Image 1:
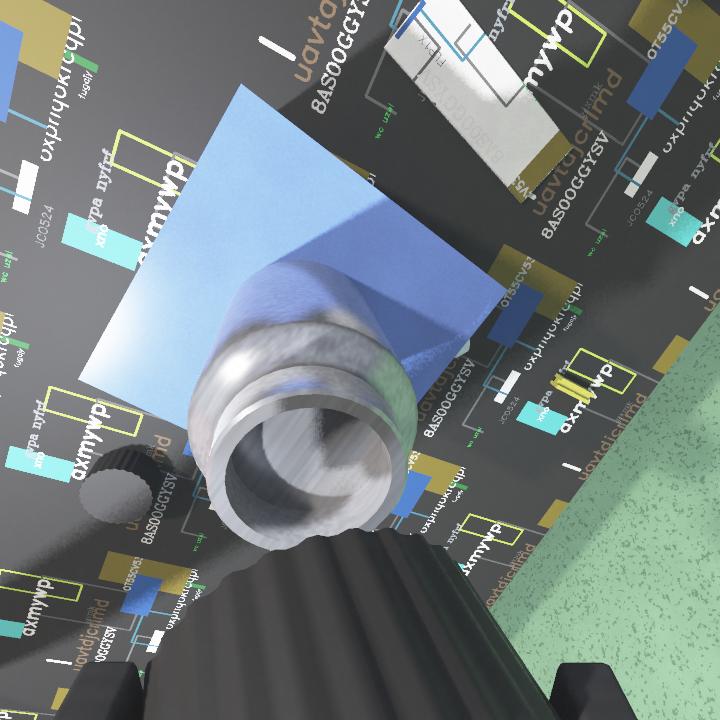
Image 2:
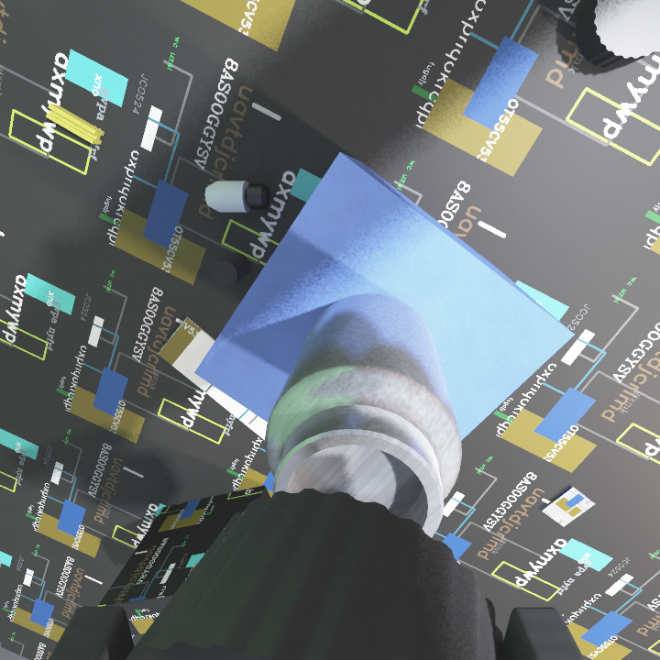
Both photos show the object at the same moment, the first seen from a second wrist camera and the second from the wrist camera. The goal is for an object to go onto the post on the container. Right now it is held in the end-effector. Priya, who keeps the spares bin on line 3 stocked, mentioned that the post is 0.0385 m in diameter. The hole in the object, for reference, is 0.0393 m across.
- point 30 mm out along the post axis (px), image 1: [321, 625]
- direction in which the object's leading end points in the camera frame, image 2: [0.32, -0.30, 0.90]
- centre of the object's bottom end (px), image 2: [344, 615]
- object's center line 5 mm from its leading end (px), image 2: [334, 647]
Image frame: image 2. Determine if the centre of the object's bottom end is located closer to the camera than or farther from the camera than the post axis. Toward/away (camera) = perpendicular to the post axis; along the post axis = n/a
closer
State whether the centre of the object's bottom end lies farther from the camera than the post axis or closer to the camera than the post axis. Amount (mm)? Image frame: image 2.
6 mm closer
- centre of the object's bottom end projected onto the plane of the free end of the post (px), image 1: [311, 507]
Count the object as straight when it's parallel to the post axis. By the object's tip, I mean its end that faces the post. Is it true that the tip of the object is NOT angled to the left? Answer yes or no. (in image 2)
yes
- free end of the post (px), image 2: [355, 504]
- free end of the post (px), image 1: [310, 480]
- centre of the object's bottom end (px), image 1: [321, 656]
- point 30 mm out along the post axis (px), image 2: [342, 645]
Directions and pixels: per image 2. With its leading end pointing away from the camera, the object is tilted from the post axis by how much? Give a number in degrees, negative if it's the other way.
1.5
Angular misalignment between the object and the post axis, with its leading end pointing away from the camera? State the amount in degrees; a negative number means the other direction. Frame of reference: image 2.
1.5
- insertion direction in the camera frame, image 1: [-0.14, -0.39, 0.91]
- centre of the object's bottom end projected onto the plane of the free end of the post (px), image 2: [356, 481]
